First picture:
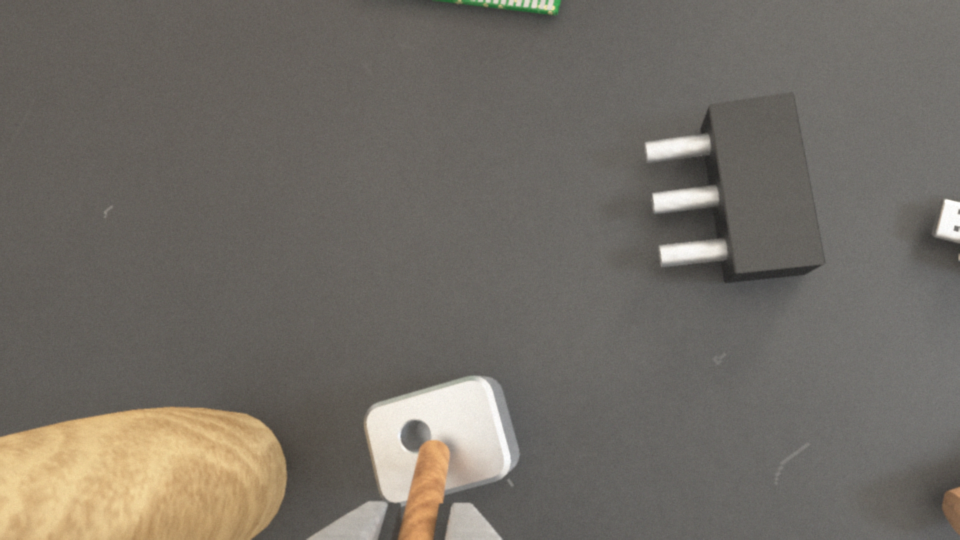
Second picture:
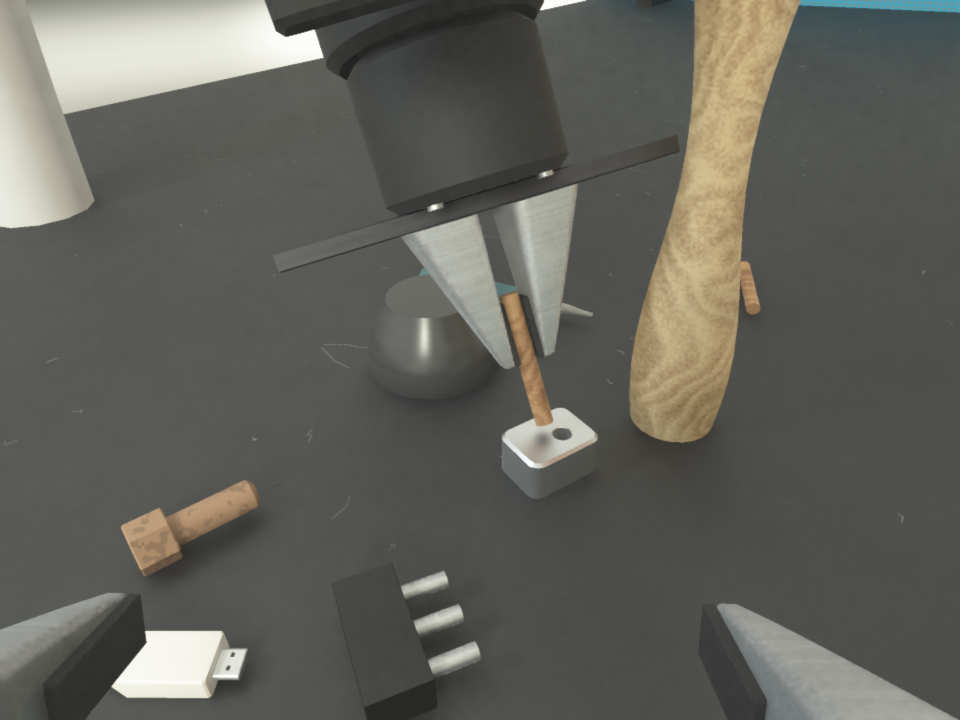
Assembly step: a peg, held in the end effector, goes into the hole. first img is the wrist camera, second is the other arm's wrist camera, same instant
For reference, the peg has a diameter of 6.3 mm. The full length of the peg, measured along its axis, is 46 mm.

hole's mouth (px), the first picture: x=414, y=436
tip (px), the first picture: x=434, y=454
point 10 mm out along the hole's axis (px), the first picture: x=400, y=440
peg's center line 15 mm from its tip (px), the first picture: x=425, y=496
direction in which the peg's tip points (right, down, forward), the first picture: [0.03, -0.23, 0.97]
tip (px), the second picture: x=544, y=422
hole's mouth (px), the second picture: x=562, y=433
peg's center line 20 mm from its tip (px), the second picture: x=529, y=368
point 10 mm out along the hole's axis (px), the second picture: x=563, y=410
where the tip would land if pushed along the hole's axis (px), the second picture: x=544, y=431
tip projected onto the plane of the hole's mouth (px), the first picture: x=439, y=452
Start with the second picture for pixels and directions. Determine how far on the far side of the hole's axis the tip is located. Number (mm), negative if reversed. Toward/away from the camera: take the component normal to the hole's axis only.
0.6
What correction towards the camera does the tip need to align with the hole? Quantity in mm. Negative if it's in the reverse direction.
0.6
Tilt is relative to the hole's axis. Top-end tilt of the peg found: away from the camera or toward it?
The top end is tilted 18.4° away from the camera.
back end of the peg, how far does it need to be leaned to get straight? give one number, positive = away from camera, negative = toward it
-18.4°
